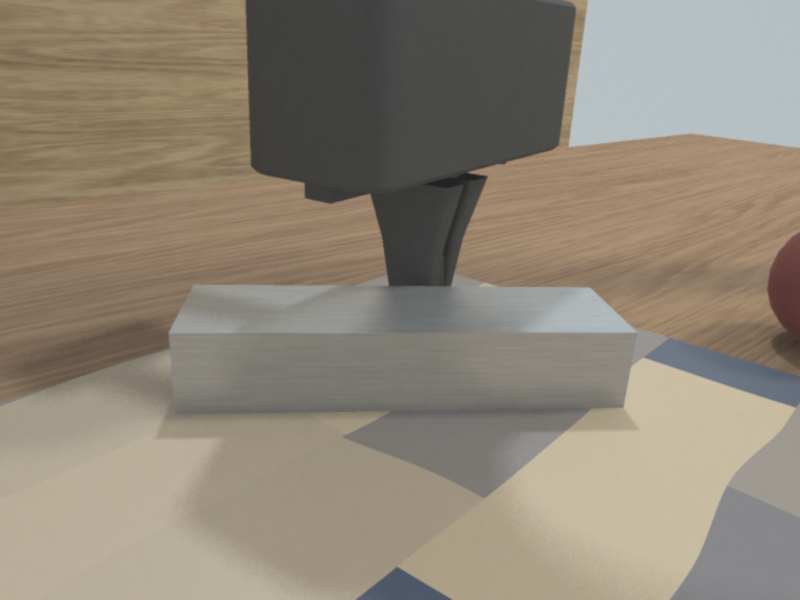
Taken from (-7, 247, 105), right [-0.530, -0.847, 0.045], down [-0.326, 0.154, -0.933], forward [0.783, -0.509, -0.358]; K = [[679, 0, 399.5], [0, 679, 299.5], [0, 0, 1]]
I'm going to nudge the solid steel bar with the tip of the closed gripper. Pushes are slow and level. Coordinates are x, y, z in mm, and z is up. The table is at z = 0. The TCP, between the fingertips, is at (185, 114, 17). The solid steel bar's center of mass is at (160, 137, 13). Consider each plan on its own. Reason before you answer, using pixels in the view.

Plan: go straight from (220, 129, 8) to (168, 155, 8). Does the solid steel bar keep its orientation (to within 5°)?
Center of mass: (402, 344)
Path: (337, 296) to (341, 360)
Looking along the push, its line passes 20 mm right of the center of mass.
Pushing on the right turns it counterclockwise.
Answer: No.

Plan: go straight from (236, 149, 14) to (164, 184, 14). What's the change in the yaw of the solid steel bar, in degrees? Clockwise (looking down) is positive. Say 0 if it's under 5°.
Center of mass: (402, 344)
Path: (276, 275) to (258, 364)
Looking along the push, its line passes 44 mm right of the center of mass.
Pushing on the right turns it counterclockwise.
Answer: -34

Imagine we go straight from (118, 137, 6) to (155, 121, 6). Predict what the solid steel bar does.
Center of mass: (402, 344)
Path: (480, 425) to (448, 360)
Looking along the push, its line passes 16 mm right of the center of mass.
Pushing on the right turns it counterclockwise.
Answer: It slides, and turns counterclockwise by about 30° (seen from above).

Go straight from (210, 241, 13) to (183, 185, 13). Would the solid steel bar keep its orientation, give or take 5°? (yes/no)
Center of mass: (402, 344)
Path: (24, 347) to (234, 346)
Looking along the push, its line passes 1 mm right of the center of mass.
That leaves almost no lever to turn it.
Answer: yes
